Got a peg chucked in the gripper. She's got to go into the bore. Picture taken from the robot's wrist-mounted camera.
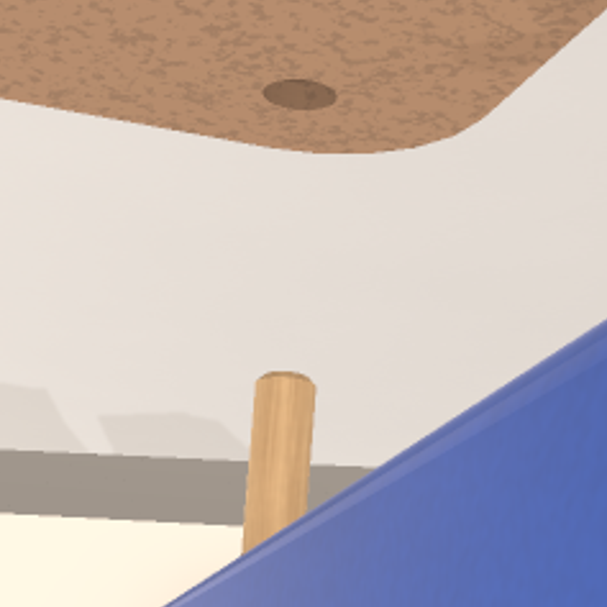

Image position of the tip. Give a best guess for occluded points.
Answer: (286, 377)
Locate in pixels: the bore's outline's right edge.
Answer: (337, 97)
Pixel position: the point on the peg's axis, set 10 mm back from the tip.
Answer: (276, 504)
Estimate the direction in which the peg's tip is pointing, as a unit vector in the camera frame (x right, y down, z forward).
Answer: [0.08, -0.99, 0.08]
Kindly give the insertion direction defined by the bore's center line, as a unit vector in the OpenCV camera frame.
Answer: [0.08, -0.99, 0.08]
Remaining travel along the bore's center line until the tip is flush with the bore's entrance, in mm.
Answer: 23.3 mm
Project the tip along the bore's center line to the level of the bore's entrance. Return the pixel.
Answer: (309, 87)
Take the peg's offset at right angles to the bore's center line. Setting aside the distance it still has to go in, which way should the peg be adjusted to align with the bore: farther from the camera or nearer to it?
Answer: Farther
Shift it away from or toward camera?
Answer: Away
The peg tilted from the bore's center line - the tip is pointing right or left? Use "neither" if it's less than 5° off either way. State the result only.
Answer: neither
